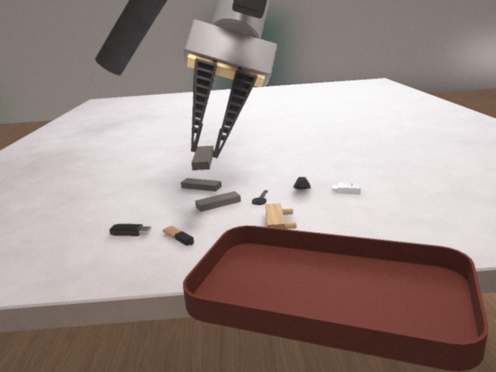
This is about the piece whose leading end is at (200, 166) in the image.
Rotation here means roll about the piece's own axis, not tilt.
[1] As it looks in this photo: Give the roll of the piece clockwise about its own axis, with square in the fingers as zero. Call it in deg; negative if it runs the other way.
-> -20

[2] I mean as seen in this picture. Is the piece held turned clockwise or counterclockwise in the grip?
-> counterclockwise

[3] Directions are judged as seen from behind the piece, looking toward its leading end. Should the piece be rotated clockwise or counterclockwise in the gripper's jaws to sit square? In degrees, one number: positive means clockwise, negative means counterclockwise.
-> -20
